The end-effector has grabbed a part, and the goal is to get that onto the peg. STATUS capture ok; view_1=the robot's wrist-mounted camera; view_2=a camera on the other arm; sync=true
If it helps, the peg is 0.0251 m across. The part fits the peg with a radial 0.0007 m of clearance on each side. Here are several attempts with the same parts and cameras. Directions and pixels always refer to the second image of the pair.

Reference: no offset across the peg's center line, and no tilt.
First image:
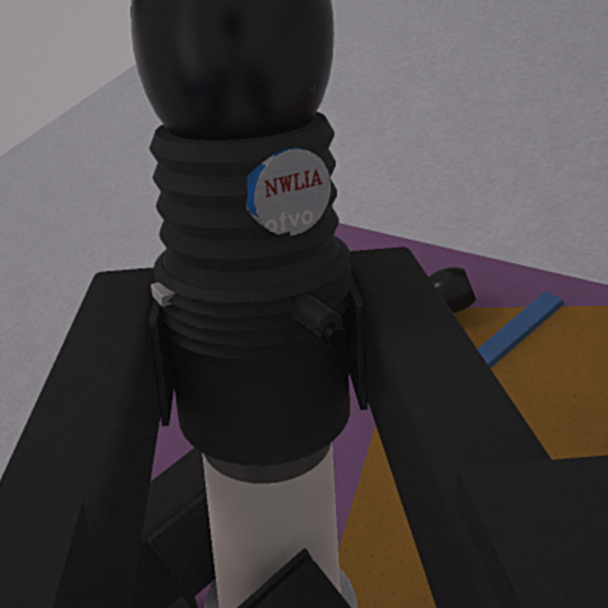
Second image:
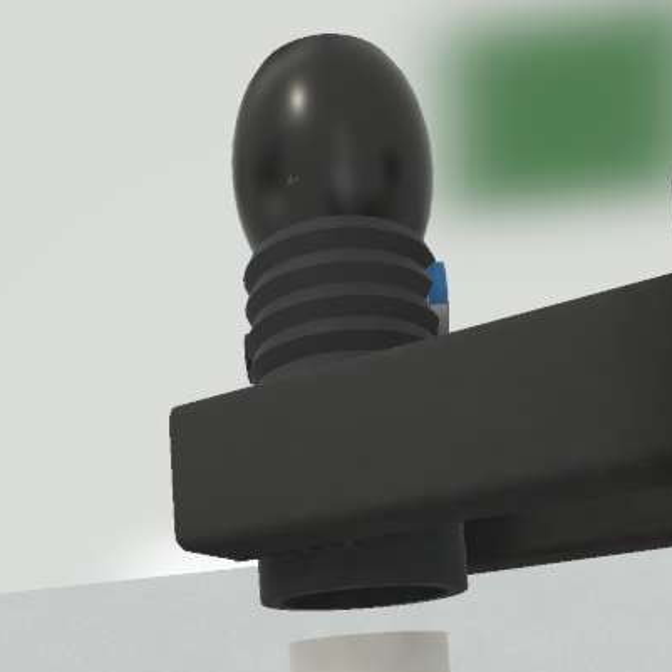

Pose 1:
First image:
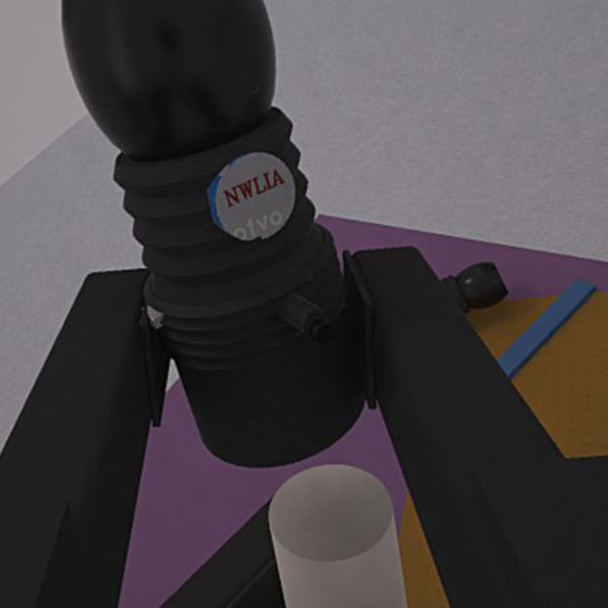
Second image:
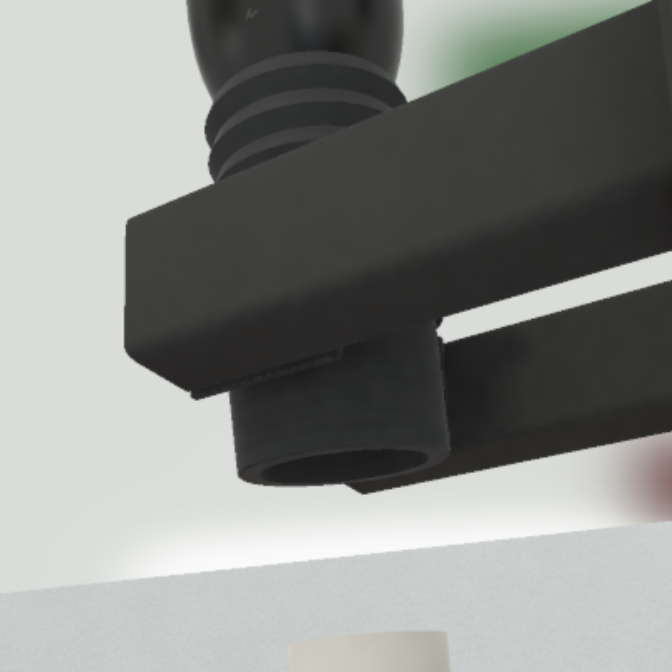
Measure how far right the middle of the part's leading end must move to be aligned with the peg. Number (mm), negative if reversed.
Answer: +2
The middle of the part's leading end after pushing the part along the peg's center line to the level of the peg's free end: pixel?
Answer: (356, 637)
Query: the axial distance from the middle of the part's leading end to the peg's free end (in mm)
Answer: 26
